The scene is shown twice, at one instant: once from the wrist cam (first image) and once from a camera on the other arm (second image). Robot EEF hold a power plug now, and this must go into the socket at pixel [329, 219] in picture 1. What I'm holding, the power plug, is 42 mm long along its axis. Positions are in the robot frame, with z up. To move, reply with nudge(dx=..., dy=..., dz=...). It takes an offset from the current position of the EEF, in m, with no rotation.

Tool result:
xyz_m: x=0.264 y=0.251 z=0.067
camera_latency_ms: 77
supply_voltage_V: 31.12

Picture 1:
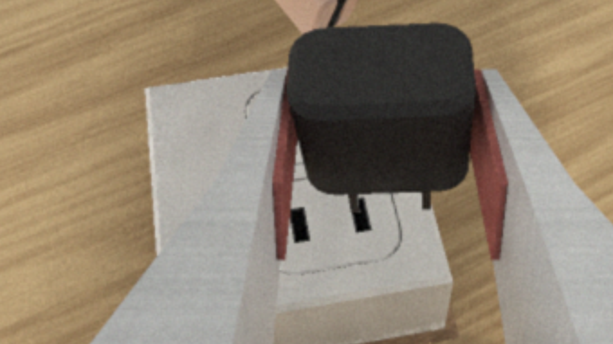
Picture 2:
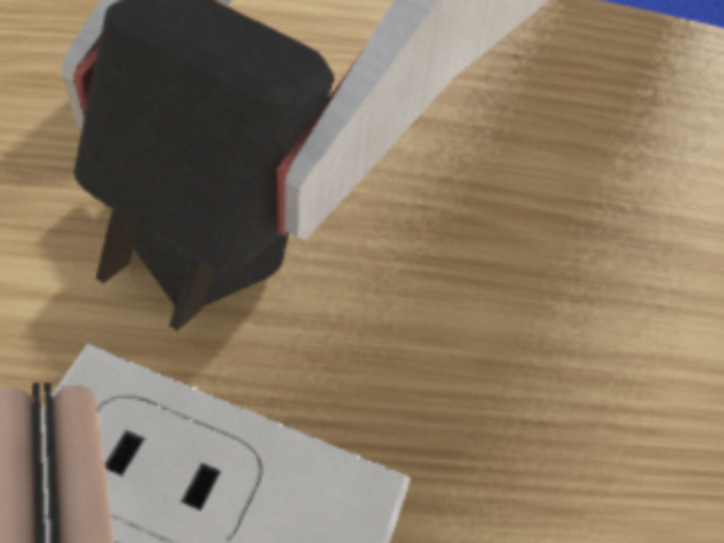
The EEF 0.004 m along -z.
nudge(dx=0.000, dy=0.000, dz=-0.004)
